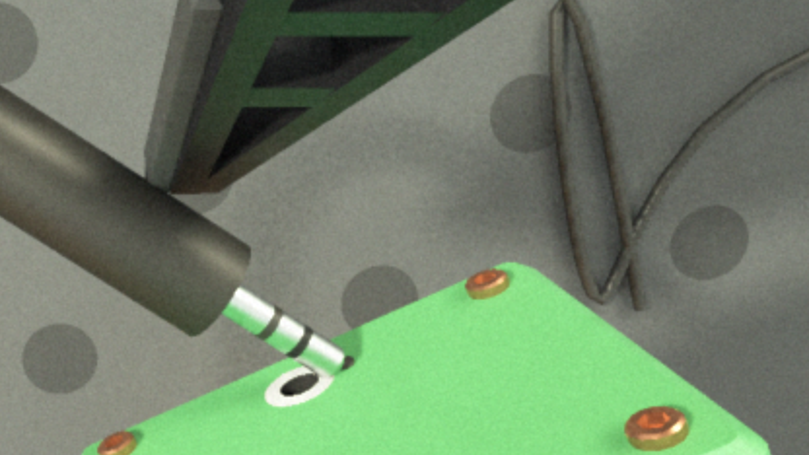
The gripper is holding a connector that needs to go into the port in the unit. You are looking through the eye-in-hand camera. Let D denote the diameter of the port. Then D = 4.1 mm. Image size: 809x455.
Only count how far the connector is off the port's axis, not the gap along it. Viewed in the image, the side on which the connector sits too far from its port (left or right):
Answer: Right
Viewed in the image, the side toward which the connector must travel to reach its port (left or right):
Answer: Left
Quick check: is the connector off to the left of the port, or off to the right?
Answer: It's off to the right.
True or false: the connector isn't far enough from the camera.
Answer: True
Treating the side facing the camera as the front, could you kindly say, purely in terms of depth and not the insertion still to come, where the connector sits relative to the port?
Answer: In front of it
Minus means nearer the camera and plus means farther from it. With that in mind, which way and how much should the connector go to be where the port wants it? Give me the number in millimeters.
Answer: +0.8 mm
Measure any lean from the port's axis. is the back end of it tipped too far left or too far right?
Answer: left
